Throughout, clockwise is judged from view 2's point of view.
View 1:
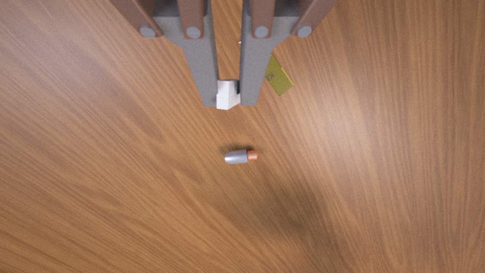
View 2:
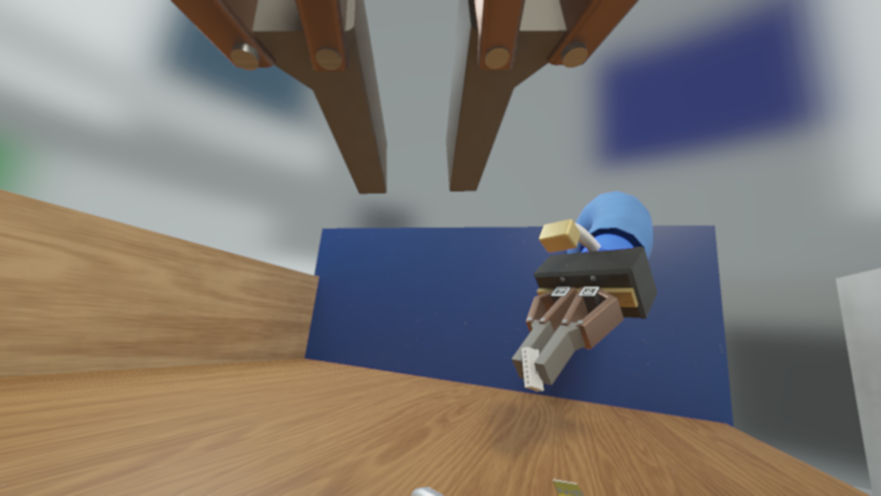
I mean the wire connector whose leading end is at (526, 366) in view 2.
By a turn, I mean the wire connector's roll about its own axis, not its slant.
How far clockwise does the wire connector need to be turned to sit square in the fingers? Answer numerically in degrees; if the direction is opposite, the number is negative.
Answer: 17

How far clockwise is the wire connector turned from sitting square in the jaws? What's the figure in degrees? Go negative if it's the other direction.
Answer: -17
